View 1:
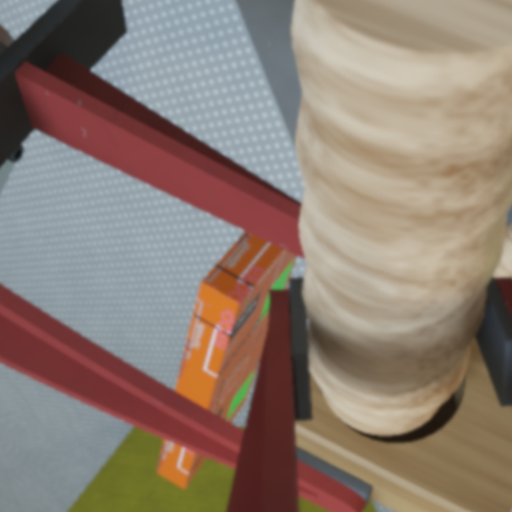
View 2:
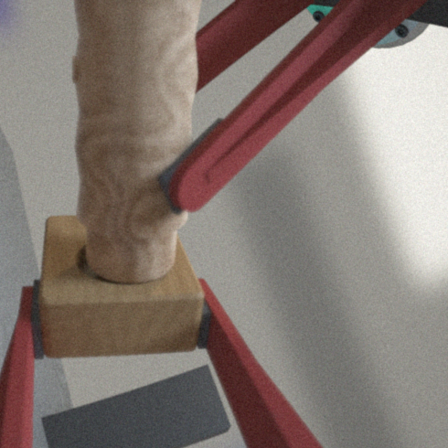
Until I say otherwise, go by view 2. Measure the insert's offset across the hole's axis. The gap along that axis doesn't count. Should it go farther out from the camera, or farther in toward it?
Farther out from the camera, 1 mm.
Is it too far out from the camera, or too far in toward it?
Too far in toward the camera, 1 mm.
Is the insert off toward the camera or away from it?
toward
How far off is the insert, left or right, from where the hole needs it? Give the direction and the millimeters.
1 mm right
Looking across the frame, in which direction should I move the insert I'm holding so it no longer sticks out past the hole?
To the left.
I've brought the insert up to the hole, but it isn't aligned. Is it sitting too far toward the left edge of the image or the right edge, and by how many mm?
The right edge, 1 mm
